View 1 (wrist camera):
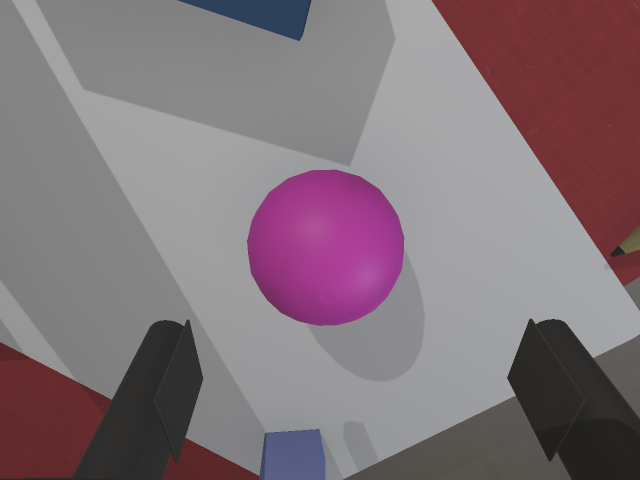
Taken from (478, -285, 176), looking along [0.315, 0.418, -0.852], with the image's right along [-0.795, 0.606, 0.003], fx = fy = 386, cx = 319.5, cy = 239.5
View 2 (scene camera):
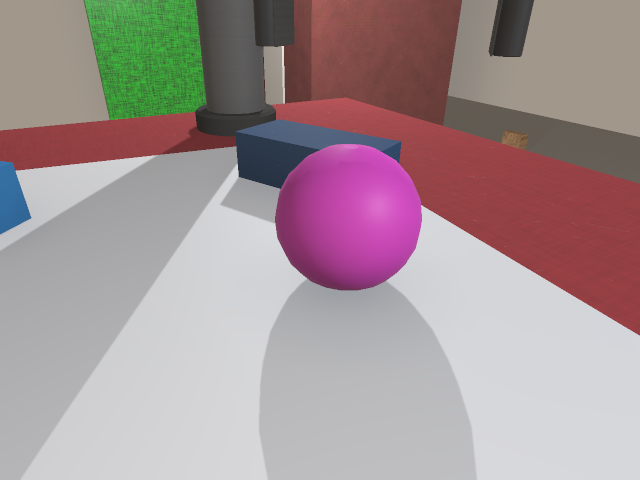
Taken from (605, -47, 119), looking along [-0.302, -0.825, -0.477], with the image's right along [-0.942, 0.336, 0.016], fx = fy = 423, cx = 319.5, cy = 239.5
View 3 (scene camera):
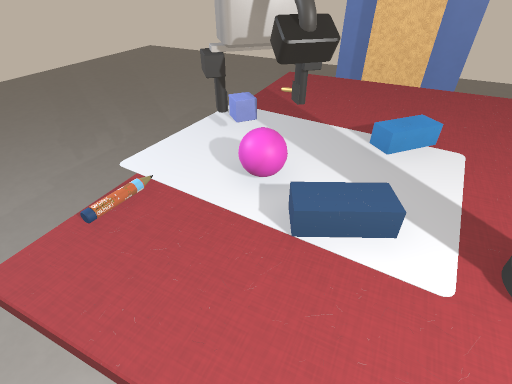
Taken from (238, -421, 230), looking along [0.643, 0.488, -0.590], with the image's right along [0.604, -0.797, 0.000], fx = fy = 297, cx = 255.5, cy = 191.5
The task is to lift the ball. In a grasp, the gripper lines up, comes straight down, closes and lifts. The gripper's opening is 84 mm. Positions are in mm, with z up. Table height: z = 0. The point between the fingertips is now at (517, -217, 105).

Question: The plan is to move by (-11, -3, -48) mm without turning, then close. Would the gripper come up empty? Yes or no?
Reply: Yes
